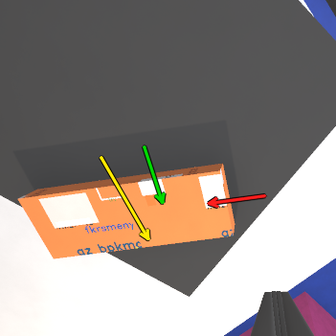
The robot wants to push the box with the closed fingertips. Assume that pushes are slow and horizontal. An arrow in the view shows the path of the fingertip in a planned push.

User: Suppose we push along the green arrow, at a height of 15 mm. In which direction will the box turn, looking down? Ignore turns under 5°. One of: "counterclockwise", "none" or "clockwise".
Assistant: clockwise
